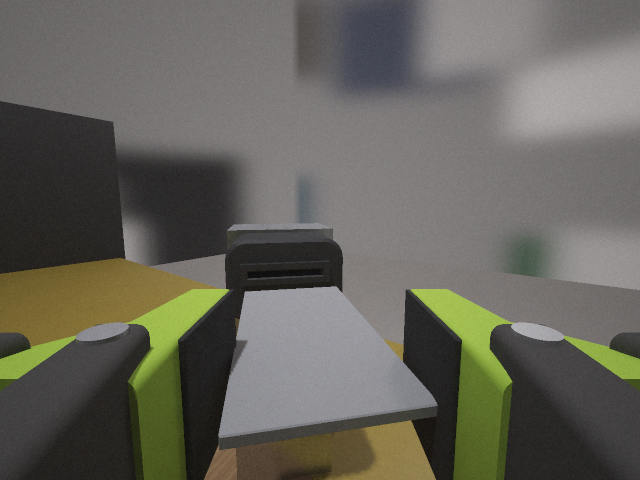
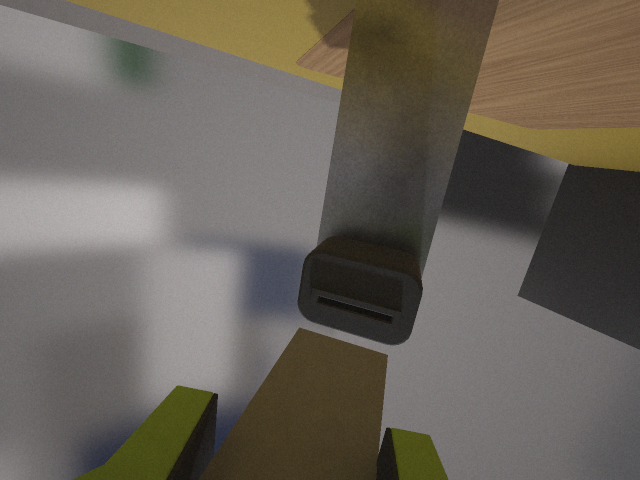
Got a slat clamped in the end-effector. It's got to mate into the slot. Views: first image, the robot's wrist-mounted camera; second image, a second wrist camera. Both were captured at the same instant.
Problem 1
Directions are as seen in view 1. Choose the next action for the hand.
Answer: It's lined up and straight, so push it straight in.
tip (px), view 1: [291, 291]
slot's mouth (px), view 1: [286, 273]
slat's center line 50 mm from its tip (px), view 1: [321, 380]
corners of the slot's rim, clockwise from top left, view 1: [247, 272], [322, 269], [322, 275], [248, 278]
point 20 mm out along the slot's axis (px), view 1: [291, 287]
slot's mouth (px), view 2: [353, 309]
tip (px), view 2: [341, 342]
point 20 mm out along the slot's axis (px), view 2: [343, 335]
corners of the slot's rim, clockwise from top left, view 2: [318, 296], [392, 317], [390, 322], [317, 301]
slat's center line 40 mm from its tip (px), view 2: [302, 451]
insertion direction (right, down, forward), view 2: [0.27, -0.23, 0.93]
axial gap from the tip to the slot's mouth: 25 mm
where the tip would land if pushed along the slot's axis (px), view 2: [353, 309]
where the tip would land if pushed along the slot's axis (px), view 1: [286, 273]
